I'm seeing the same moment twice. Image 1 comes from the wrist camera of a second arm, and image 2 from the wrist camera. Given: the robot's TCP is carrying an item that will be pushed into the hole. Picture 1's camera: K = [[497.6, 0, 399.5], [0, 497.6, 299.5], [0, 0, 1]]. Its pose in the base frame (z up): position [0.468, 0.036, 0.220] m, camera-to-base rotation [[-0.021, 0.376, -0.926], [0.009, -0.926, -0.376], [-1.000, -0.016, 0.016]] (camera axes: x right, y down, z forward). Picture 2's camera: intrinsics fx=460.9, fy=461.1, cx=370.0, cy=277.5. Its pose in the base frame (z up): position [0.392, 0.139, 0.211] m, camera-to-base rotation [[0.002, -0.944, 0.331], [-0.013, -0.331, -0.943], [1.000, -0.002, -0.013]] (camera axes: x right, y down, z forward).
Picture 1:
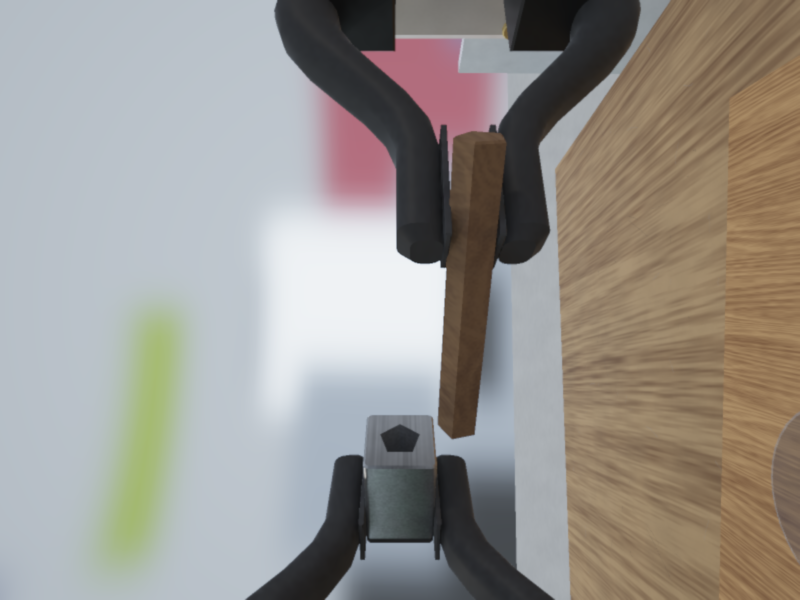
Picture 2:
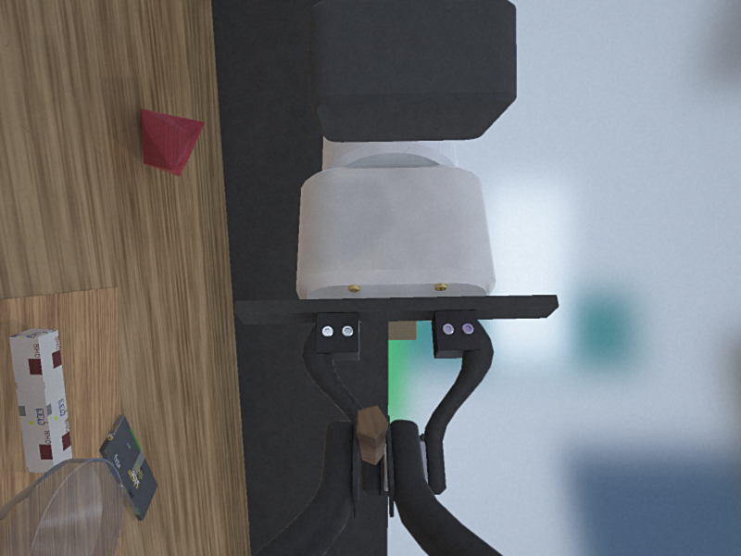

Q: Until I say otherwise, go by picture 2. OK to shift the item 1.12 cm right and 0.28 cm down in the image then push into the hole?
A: Not yet. Turn the item 15° clockwise, as seen from its back end. Then make that move, and push it straight in.
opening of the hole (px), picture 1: (399, 438)
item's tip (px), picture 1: (457, 426)
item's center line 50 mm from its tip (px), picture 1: (478, 171)
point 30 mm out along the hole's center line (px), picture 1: (399, 314)
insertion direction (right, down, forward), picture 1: [0.00, 0.87, 0.49]
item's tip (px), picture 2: (372, 453)
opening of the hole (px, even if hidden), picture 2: (405, 464)
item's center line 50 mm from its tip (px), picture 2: (371, 425)
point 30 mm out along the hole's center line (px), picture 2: (412, 454)
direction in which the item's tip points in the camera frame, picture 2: [0.01, 0.47, 0.88]
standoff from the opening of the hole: 0.63 cm
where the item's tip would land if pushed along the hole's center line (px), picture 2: (372, 455)
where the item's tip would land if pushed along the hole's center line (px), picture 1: (455, 450)
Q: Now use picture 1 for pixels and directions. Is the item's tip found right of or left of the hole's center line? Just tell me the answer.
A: right
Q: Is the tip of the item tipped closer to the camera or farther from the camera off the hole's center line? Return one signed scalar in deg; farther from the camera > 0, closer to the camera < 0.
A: 1
